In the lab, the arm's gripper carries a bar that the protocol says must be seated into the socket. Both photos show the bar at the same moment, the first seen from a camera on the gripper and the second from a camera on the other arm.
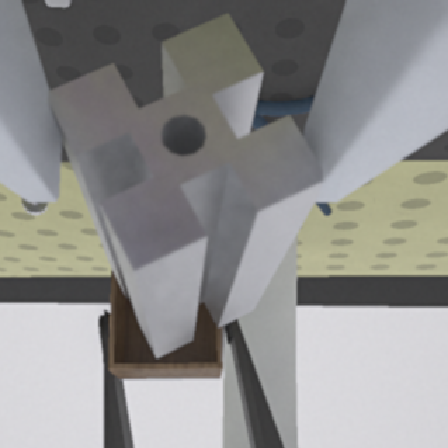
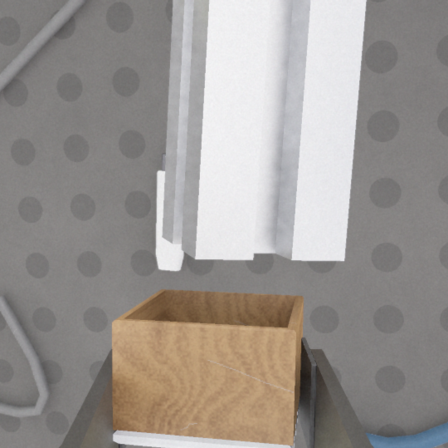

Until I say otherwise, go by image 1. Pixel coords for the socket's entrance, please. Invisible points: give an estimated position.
(165,313)
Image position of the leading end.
(181,287)
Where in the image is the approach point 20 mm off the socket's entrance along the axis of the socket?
(160,293)
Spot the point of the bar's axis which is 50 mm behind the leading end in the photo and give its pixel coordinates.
(182,210)
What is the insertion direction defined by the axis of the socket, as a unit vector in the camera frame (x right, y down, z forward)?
[0.05, 0.21, 0.98]
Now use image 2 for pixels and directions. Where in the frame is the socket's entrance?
(218,306)
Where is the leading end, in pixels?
(246,248)
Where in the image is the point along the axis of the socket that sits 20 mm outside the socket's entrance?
(219,209)
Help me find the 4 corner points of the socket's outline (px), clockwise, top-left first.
(123,318), (165,290), (296,296), (287,328)
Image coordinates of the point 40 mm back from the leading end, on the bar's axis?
(258,52)
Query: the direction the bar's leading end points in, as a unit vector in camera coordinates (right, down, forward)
[-0.06, 0.99, 0.12]
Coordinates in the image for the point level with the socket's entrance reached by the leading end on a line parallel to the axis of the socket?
(245,303)
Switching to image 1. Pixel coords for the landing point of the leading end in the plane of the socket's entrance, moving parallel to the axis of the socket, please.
(182,299)
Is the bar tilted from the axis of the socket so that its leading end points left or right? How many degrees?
Left, 2 degrees
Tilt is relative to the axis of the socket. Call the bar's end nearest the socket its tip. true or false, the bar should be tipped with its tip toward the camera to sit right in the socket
true
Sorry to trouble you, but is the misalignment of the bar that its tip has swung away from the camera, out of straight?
Yes
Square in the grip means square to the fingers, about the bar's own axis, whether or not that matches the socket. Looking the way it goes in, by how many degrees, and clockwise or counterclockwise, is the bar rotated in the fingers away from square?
It's rotated 27° counterclockwise away from square.
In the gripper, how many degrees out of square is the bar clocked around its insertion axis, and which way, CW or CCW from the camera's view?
27° CCW
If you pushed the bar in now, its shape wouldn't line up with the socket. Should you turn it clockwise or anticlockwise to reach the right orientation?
Turn it clockwise.
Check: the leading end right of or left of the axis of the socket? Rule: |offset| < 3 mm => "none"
Right
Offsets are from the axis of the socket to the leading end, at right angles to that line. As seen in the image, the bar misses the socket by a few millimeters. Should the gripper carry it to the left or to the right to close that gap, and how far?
To the left, 5.8 mm
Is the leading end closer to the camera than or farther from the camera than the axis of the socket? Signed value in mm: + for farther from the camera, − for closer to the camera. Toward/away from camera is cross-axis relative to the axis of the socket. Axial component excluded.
+3.2
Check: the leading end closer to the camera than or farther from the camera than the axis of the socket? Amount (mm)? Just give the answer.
Farther, 3.2 mm
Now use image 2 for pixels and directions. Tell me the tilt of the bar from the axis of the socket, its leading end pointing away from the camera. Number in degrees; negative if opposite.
+1
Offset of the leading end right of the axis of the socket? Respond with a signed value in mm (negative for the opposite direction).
+5.7
